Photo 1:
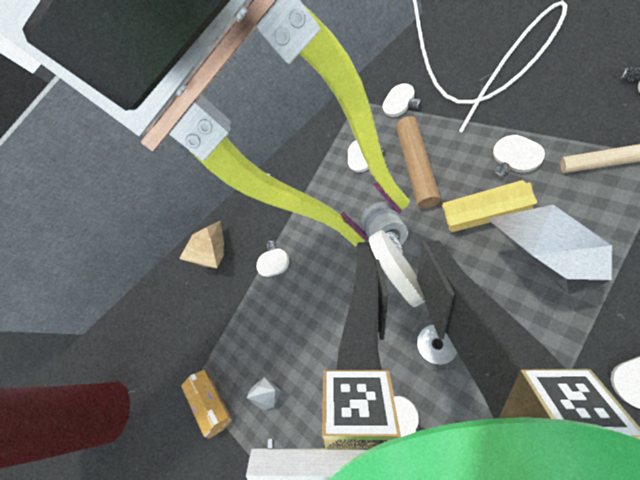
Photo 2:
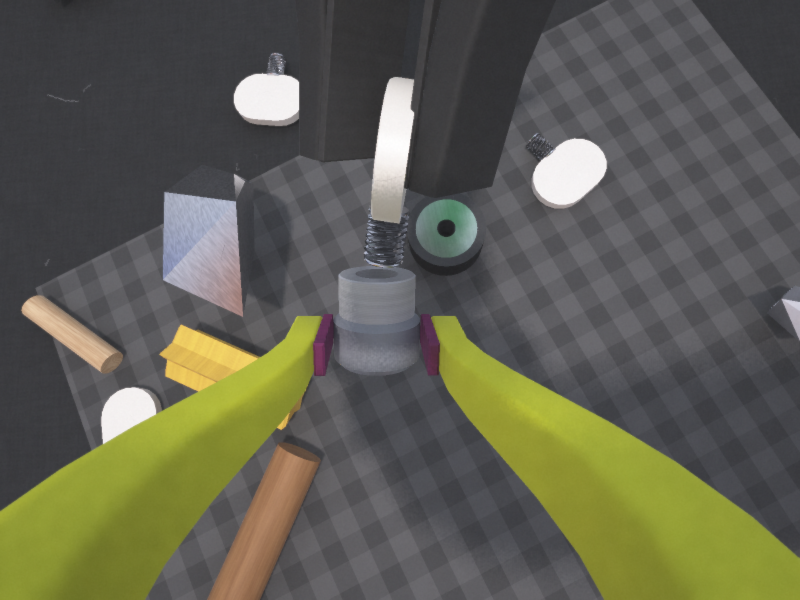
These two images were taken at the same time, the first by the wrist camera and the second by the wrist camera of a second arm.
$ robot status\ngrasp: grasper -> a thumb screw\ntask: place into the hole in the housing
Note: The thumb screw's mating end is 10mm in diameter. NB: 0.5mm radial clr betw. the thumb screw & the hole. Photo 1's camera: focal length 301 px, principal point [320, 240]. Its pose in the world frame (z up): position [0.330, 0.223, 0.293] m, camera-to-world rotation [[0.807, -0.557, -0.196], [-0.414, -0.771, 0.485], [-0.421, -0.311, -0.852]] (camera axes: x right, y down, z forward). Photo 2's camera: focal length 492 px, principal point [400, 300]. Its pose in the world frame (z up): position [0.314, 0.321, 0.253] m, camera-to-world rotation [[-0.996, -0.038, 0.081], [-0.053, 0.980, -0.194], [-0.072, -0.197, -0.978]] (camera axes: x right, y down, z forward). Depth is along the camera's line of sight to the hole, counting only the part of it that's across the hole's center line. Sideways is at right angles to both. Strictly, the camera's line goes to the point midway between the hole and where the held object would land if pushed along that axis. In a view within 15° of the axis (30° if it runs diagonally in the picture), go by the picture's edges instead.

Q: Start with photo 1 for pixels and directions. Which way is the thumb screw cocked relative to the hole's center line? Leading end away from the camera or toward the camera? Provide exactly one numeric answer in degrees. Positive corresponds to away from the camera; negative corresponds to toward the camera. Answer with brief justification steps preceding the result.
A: Leading end at [388, 239]
30 mm back along its center line: [399, 272]
If it were straight, that would be at [412, 274]
The difference has a component of 7.2 px toward the camera
At about 1.51 px/mm, that's 7.2 / 1.51 = 4.8 mm
Its back end leans asin(4.8 / 30) = 9° that way, so its leading end points away from the camera
Answer: +9
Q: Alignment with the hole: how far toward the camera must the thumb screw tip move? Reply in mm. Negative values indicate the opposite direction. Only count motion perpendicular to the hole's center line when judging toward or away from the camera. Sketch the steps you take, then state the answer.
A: Photo 1: leading end at [388, 239], hole at [391, 237]
Photo 2: leading end at [382, 260], hole at [377, 273]
Let g be the gap along the axis, d the offset away from photo 1's camera, and s the offset to the right in photo 1
s ≈ -1.9 mm
In photo 1 it looks 0.3 mm out along the axis: 0.65 g + 0.76 d + 0.01 s = 0.3
In photo 2 it looks 3.2 mm out along the axis: 0.97 g + 0.22 d + 0.03 s = 3.2
Solving: g = 4.0 mm, d = -3.0 mm
Answer: -3.0
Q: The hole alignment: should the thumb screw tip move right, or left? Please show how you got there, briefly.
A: Leading end at [388, 239], hole at [391, 237]
Gap along the axis ≈ 4.0 mm
Pushed straight in, it lands at [386, 235]
Its miss has a component of 3.4 px left
Scale that way ≈ 1.81 px/mm
Offset = 3.4 / 1.81 = 1.9 mm
Answer: right
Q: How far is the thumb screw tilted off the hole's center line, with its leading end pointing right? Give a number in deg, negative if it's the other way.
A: +8
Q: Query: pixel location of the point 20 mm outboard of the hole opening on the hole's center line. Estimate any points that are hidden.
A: [406, 258]
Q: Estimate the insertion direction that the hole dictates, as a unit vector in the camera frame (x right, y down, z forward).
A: [-0.18, -0.54, 0.82]
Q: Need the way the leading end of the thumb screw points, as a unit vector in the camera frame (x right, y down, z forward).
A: [0.03, -0.51, 0.86]
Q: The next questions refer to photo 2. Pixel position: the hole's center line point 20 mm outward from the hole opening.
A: [377, 193]
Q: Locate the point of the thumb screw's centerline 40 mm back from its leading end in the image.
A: [405, 86]
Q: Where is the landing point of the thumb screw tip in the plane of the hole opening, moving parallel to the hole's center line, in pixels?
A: [382, 276]
